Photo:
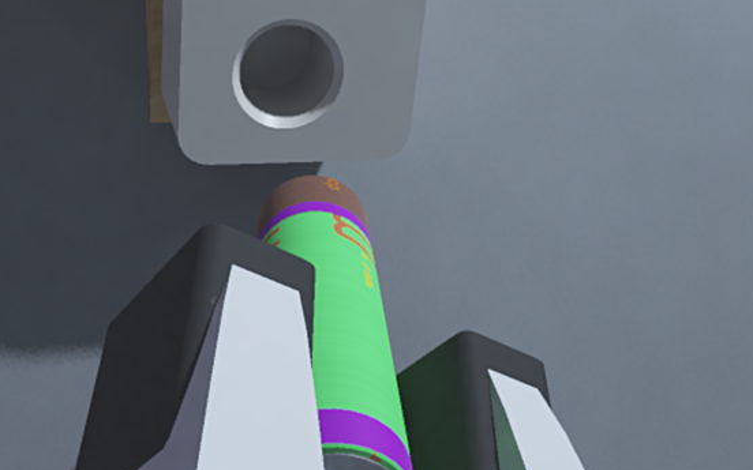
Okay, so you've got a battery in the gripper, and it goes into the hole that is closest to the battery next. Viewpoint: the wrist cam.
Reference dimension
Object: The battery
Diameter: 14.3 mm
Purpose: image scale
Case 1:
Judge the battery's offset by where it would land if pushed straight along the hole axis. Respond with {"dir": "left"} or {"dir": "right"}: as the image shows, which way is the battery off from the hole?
{"dir": "left"}
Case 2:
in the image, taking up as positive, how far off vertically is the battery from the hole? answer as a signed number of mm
-9.1 mm
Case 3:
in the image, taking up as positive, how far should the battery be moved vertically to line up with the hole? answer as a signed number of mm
+9.1 mm
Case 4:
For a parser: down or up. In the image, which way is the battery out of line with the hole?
down
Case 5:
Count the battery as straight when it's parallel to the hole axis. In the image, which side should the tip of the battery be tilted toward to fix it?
Left
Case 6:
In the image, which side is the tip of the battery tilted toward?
Right
